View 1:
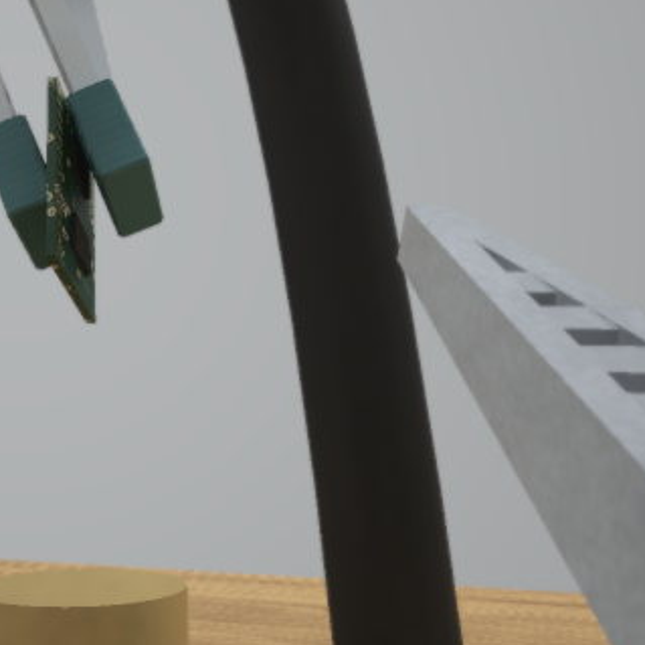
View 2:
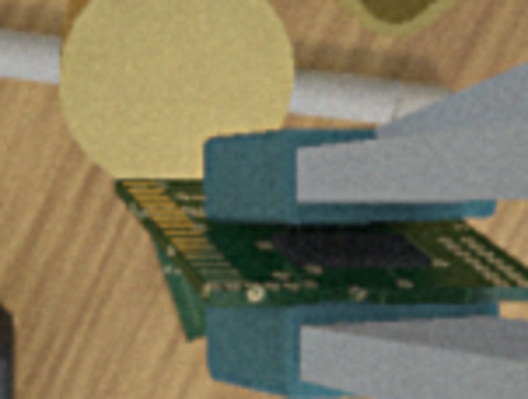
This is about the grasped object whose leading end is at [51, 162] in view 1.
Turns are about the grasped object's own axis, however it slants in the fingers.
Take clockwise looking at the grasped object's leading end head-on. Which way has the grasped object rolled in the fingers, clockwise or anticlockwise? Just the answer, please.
Clockwise
